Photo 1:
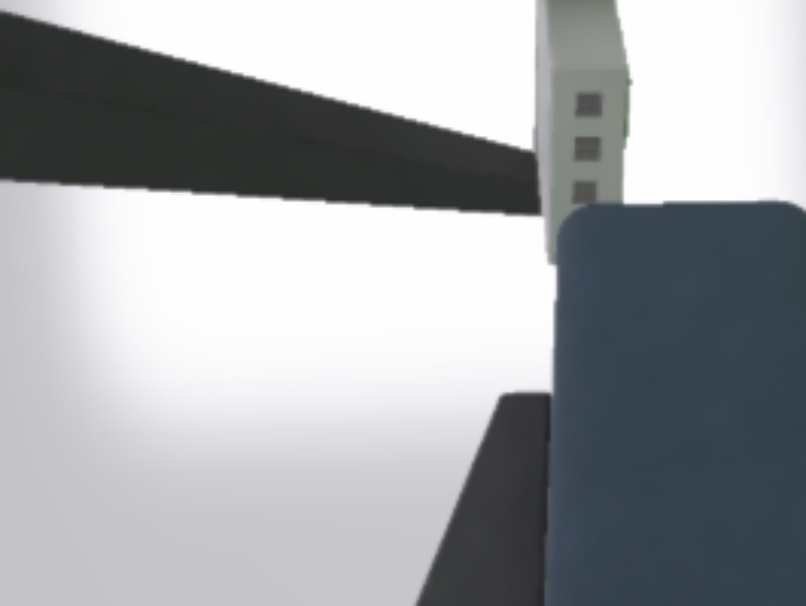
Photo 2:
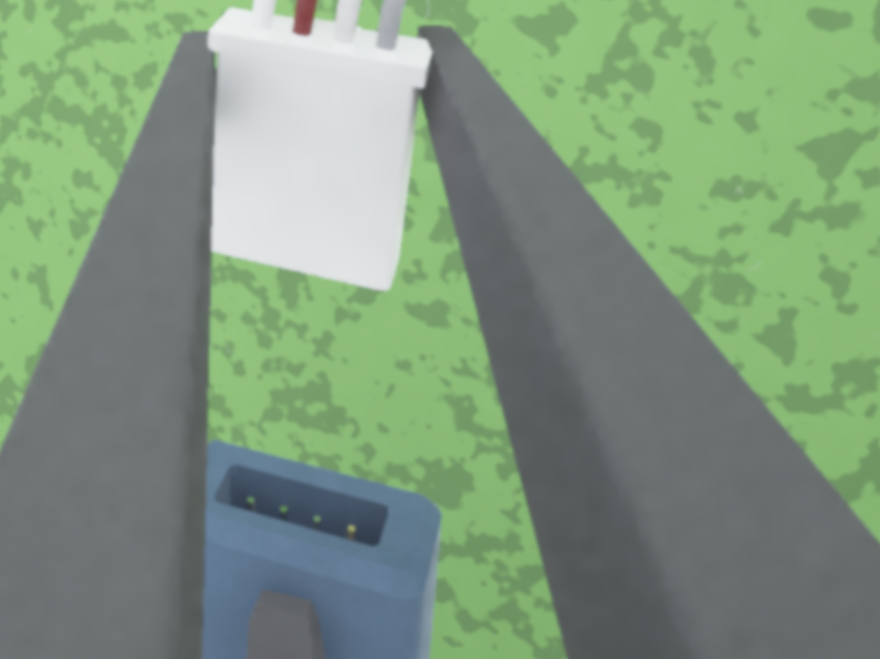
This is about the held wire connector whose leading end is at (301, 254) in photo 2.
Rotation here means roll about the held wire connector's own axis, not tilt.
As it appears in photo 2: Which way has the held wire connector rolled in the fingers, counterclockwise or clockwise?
clockwise
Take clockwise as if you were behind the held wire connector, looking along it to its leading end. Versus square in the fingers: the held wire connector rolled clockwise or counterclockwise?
clockwise
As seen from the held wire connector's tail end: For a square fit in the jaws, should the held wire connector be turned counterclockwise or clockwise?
counterclockwise
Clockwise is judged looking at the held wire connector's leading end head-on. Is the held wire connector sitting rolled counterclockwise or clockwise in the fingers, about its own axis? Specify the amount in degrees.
counterclockwise, 16.5°
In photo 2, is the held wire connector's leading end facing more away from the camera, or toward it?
away
